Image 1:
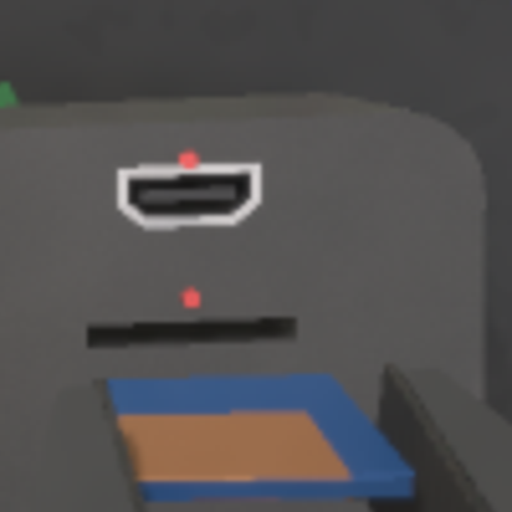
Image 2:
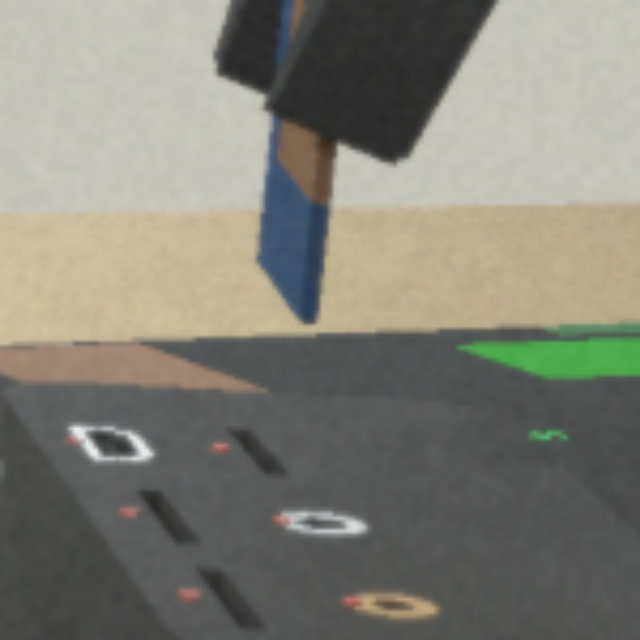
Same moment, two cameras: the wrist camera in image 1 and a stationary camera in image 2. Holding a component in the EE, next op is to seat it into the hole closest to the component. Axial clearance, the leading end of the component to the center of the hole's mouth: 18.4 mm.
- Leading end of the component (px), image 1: (213,386)
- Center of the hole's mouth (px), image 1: (191,332)
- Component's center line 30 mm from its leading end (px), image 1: (264,481)
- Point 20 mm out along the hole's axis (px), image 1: (234,378)
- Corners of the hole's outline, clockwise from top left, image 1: (86,325), (295,317), (295,340), (87,348)
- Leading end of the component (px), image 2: (286,292)
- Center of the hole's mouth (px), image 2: (257,451)
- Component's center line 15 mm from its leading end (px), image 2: (300,160)
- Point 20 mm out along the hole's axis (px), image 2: (273,274)
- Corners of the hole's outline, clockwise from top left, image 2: (225,427), (248,428), (291,476), (266,475)
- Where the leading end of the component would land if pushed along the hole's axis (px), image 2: (271,455)
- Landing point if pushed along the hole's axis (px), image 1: (175,343)
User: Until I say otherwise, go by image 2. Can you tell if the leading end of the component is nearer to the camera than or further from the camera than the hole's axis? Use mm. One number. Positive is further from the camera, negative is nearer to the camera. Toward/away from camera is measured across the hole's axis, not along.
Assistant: -1.6
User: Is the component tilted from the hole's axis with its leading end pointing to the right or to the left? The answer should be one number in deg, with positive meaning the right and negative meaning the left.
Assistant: -1
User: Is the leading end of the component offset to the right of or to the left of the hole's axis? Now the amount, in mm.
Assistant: Right, 1.5 mm
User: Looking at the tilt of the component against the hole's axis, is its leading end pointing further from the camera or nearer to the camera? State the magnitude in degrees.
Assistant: Further, 5°
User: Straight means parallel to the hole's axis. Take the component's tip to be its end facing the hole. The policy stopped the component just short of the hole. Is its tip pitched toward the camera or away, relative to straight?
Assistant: Its tip is pitched away from the camera.
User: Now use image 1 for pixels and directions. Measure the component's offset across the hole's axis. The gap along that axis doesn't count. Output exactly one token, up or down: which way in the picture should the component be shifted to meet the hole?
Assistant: up
